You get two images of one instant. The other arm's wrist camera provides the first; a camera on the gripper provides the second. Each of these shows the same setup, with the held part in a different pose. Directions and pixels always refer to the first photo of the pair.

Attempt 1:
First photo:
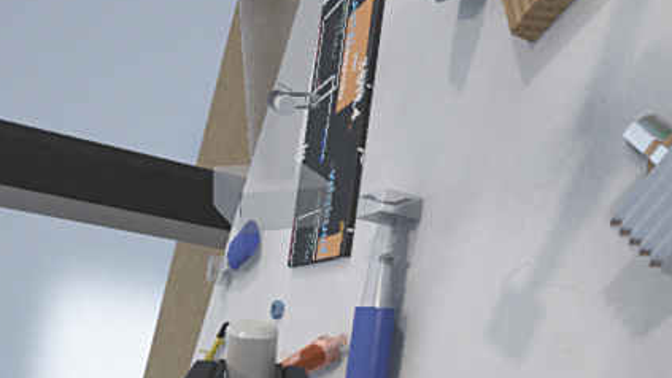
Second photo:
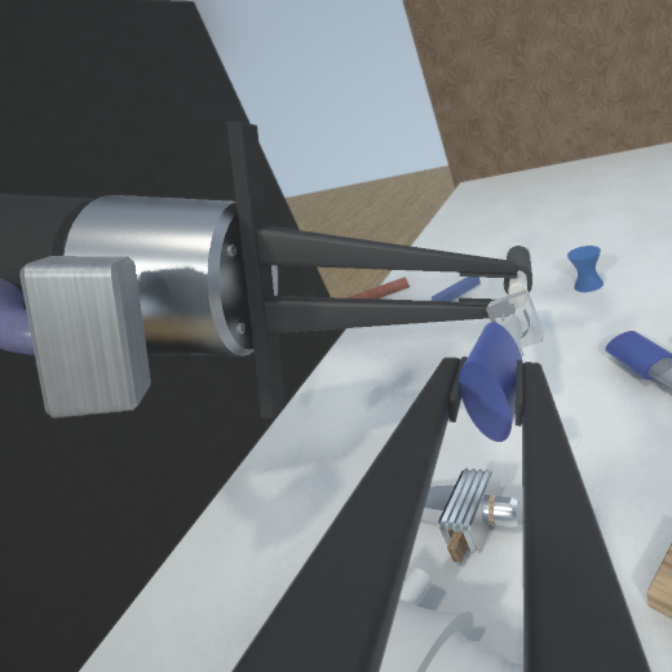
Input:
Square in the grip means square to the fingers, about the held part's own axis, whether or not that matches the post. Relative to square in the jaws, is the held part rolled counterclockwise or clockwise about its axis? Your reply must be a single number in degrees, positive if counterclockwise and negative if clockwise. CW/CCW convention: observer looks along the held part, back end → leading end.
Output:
25
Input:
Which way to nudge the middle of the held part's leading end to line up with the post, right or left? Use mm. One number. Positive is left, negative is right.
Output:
2.4
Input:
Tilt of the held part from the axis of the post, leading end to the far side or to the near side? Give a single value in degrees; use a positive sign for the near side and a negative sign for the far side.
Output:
-6
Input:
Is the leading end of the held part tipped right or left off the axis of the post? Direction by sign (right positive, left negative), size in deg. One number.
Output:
0

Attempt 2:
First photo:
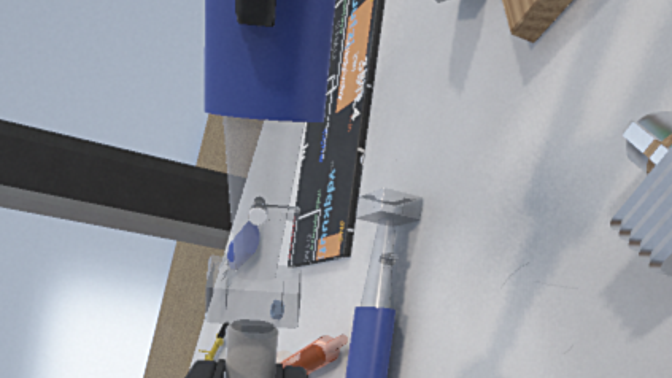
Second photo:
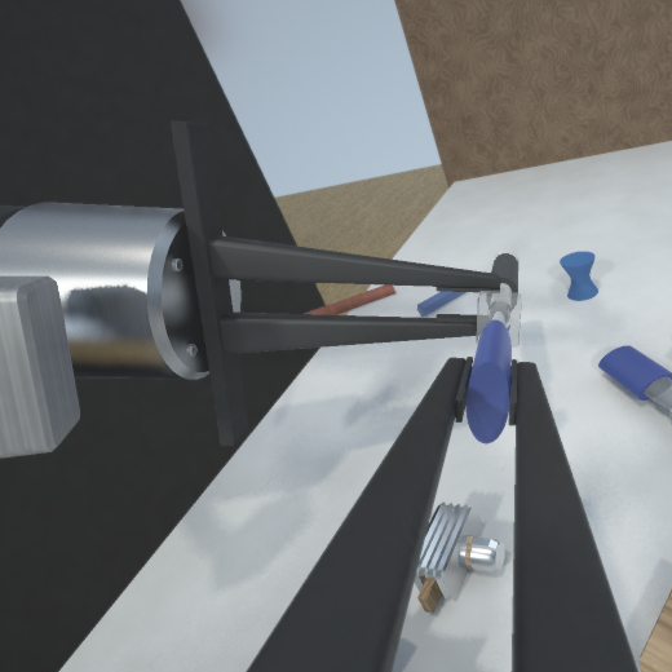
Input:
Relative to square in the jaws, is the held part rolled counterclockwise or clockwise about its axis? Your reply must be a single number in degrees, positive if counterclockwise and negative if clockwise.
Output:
0
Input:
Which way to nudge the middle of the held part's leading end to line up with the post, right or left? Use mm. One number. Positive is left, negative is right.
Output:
0.0
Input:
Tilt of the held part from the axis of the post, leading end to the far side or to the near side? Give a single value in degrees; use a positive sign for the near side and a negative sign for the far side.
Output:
0
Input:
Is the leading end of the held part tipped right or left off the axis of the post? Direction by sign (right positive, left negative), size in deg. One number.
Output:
0
